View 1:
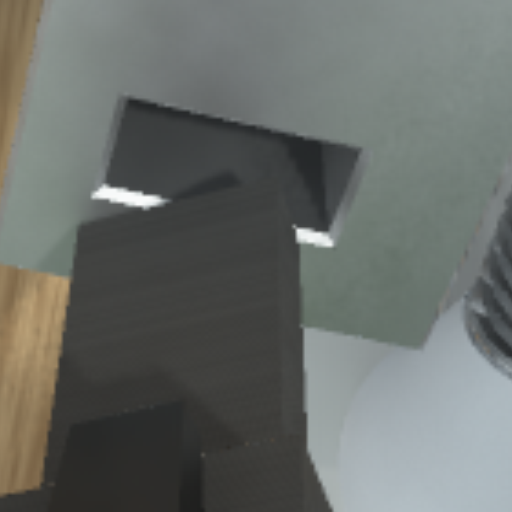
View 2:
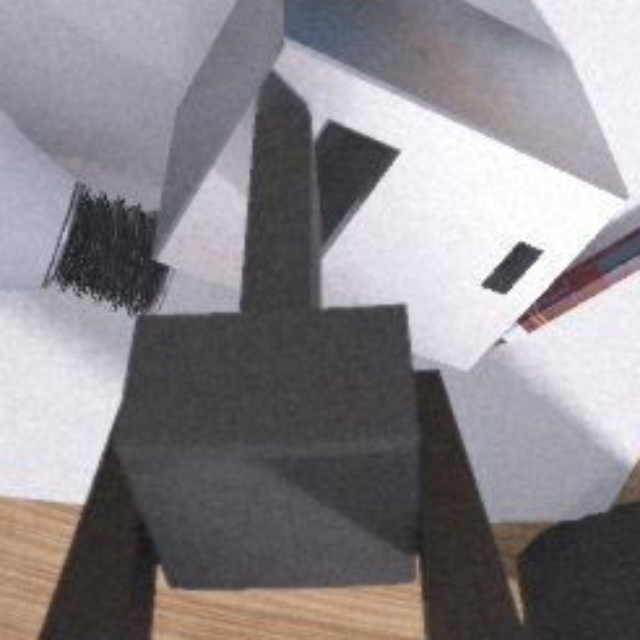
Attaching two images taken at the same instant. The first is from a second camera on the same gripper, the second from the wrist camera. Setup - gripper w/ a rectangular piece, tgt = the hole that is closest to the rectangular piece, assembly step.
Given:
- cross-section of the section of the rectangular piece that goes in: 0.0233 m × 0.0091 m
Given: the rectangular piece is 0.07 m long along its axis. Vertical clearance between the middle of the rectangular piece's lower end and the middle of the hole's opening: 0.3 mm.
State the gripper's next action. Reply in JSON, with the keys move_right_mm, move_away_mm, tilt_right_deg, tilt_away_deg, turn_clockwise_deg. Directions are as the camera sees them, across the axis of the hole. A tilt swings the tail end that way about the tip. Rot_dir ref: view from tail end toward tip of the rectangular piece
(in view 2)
{"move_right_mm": 6.0, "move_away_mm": 6.4, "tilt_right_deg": 1, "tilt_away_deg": 0, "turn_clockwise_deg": 32}
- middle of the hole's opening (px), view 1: [231, 173]
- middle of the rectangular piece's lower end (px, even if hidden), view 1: [189, 226]
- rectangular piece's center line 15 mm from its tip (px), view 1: [184, 318]
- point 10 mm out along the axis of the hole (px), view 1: [230, 230]
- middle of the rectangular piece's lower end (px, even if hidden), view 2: [289, 166]
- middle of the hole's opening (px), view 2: [324, 193]
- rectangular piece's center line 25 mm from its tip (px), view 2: [286, 267]
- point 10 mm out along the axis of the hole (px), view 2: [325, 231]
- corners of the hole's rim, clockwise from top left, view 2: [330, 124], [394, 152], [319, 254], [258, 231]
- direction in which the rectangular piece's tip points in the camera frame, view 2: [0.01, -0.57, 0.82]
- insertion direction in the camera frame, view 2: [0.00, -0.58, 0.82]
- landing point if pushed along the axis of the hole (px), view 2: [289, 165]
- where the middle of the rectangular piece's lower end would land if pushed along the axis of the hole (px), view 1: [189, 224]
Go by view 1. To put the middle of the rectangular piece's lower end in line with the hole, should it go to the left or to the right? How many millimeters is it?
right, 4.5 mm
